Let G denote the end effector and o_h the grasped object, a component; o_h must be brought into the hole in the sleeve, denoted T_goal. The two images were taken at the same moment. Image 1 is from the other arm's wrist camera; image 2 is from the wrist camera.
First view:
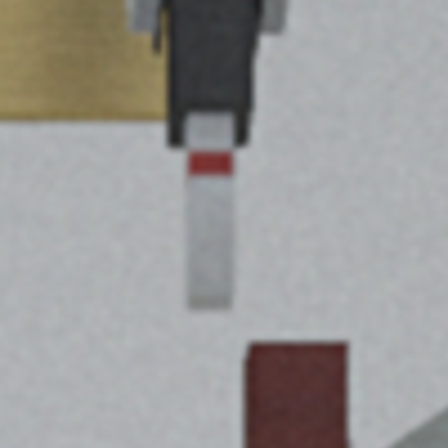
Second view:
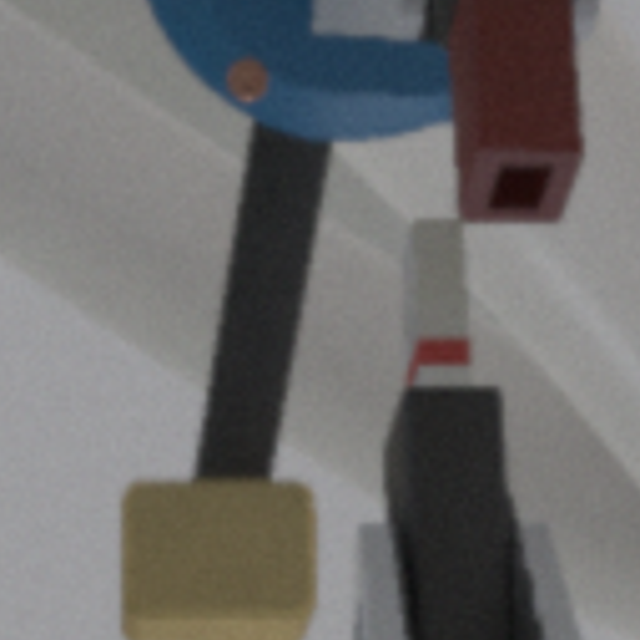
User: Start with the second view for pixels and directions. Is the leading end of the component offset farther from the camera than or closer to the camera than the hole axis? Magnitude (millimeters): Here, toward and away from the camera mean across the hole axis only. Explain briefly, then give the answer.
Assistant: The second view: tip at (431, 237), hole at (519, 188)
The first view: tip at (210, 303), hole at (293, 354)
Let g be the gap along the axis, d the offset away from the second view's camera, and s the offset to the right in the second view
s ≈ -7.3 mm
In the second view it looks 3.2 mm out along the axis: 0.86 g + 0.51 d + 0.01 s = 3.2
In the first view it looks 4.6 mm out along the axis: 0.98 g + 0.21 d - 0.06 s = 4.6
Solving: g = 4.5 mm, d = -1.2 mm
Final answer: 1.2 mm closer
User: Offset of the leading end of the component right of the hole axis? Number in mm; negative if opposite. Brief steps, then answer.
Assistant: Tip at (431, 237), hole at (519, 188)
Gap along the axis ≈ 4.5 mm
Pushed straight in, it lands at (429, 189)
Its miss has a component of 90.4 px left
Scale that way ≈ 12.4 px/mm
Offset = 90.4 / 12.4 = 7.3 mm
Final answer: -7.3
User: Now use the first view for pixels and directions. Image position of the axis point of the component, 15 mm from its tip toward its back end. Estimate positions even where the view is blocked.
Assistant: (209, 139)
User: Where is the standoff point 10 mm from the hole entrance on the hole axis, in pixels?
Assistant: (292, 243)
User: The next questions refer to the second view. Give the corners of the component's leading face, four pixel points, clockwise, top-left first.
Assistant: (412, 216), (463, 217), (449, 258), (400, 257)
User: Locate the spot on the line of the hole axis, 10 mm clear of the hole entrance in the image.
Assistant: (526, 298)
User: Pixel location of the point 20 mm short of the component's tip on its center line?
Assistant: (442, 466)
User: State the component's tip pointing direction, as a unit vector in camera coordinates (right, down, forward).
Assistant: [-0.01, -0.94, 0.34]
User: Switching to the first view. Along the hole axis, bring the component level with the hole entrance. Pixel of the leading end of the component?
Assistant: (210, 353)
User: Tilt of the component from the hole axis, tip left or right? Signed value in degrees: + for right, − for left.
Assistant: 0
